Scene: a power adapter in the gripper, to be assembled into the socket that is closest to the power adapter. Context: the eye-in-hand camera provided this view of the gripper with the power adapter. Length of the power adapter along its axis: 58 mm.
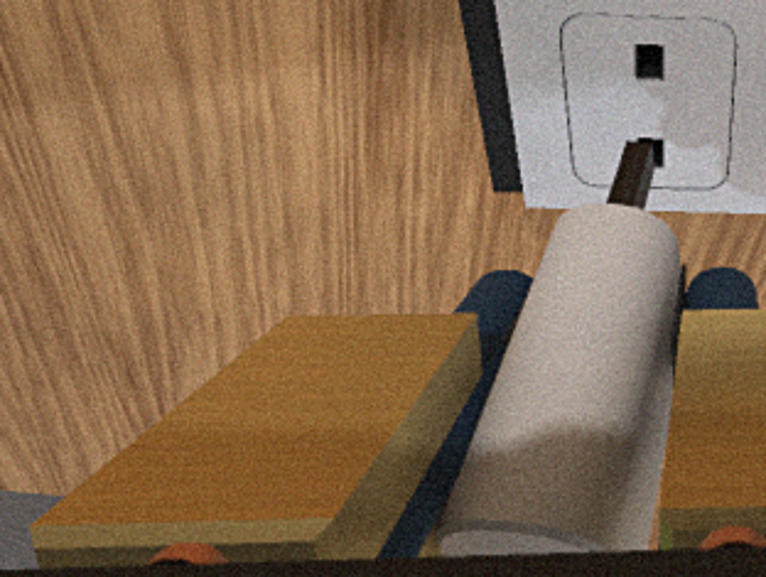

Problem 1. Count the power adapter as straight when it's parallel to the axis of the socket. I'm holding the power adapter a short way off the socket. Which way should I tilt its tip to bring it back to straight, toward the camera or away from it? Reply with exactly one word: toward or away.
away
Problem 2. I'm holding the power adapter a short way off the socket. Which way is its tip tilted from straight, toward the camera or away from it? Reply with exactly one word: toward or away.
toward
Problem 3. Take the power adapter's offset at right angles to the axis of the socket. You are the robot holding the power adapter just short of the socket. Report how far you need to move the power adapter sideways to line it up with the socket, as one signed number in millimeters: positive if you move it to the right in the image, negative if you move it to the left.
-1.7 mm
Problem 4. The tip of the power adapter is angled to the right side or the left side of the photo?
It is angled to the right side.
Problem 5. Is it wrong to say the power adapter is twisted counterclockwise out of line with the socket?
No
